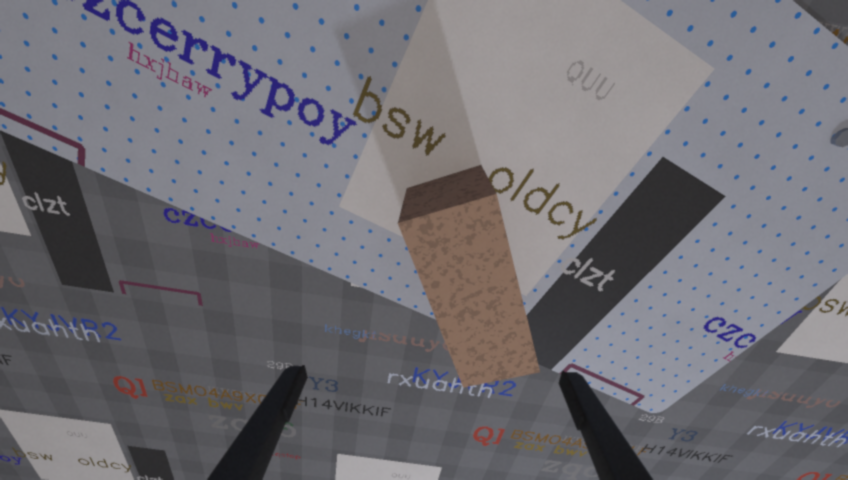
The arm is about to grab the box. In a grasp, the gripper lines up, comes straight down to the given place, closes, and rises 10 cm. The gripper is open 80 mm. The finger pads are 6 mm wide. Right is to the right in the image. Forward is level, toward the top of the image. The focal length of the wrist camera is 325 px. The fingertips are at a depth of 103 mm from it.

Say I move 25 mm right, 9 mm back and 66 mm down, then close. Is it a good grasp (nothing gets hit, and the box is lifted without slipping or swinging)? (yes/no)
yes
